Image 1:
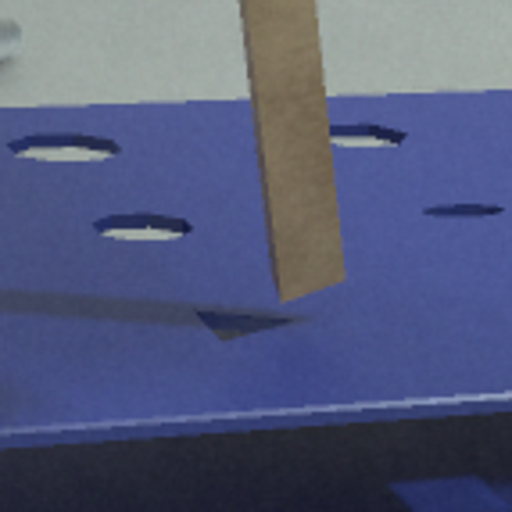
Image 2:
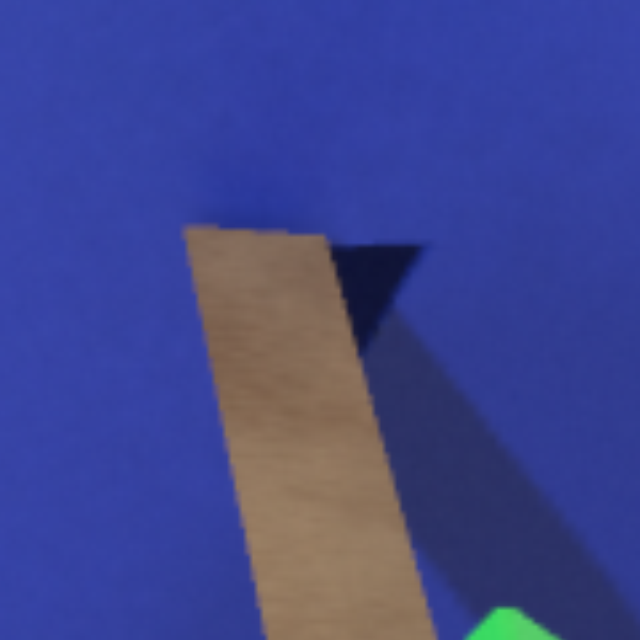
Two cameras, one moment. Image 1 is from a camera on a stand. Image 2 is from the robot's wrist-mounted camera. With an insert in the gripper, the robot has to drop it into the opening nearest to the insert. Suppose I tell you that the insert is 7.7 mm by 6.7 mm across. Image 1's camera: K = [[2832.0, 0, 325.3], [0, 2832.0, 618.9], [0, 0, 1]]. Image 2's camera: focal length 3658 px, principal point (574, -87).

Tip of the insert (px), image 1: (299, 287)
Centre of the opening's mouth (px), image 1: (237, 324)
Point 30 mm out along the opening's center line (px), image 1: (245, 7)
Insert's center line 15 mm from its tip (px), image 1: (282, 134)
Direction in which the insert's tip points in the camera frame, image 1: [0.10, 0.89, 0.44]
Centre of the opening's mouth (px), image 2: (342, 294)
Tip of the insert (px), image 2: (247, 267)
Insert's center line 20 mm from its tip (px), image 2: (293, 466)
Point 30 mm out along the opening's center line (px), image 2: (342, 570)
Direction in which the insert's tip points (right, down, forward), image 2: [-0.19, -0.39, 0.90]
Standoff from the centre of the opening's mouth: 3.4 mm
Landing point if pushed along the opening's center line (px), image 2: (249, 240)
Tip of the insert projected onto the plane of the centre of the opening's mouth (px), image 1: (298, 321)
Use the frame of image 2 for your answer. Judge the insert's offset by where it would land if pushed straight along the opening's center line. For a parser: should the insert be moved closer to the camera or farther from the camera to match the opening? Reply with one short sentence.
It should be moved farther from the camera.
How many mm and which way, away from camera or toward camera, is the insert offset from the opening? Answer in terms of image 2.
3.1 mm toward the camera.
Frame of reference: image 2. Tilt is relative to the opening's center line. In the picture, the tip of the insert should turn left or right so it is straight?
right
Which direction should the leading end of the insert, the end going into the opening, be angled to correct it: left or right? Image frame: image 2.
right
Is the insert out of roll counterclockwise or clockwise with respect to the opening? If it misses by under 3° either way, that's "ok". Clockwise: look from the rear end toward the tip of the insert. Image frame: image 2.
Clockwise
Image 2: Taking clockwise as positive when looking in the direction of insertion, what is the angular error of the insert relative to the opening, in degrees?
10.3°
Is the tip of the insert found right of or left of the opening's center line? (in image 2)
Left
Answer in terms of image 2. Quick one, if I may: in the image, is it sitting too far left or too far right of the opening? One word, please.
left
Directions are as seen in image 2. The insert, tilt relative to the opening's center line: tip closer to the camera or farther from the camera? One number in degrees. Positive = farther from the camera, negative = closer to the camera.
-3.7
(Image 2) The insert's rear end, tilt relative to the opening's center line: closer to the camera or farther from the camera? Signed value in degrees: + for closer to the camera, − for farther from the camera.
-3.7
